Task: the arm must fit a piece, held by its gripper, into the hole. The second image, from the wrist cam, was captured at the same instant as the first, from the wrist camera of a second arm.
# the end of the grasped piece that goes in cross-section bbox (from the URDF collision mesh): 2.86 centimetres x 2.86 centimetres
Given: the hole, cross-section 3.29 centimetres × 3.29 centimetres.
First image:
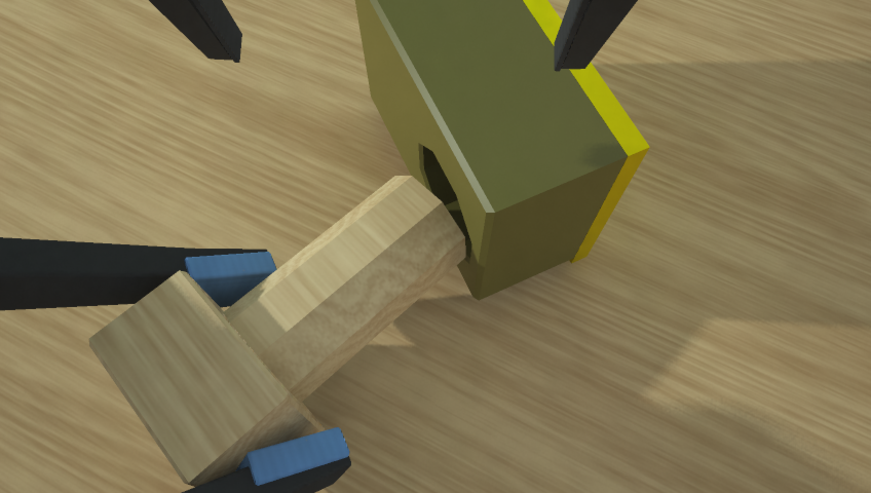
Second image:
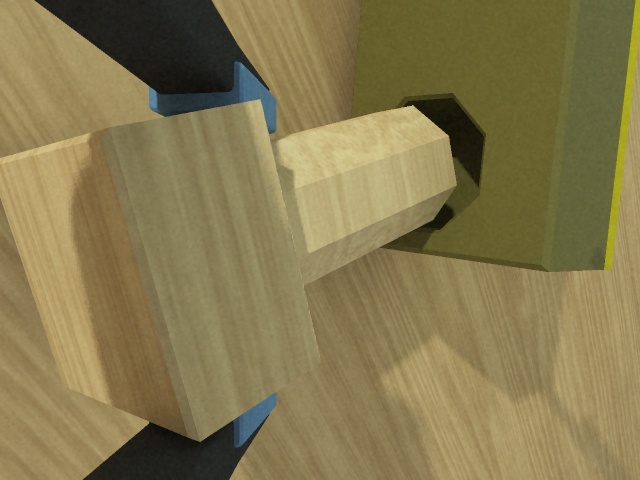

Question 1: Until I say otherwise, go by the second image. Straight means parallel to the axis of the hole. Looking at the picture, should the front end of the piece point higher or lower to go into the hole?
lower
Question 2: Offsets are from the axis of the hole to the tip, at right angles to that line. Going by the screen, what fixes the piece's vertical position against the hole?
Bring it higher
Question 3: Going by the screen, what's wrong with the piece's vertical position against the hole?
It's low
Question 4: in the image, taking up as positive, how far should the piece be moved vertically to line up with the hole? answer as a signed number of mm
+1 mm
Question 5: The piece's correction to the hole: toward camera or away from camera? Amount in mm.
Toward camera, 2 mm.
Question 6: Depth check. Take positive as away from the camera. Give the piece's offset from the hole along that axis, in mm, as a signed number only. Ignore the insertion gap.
+2
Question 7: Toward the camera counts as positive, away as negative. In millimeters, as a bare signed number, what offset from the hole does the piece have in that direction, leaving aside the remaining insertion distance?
-2
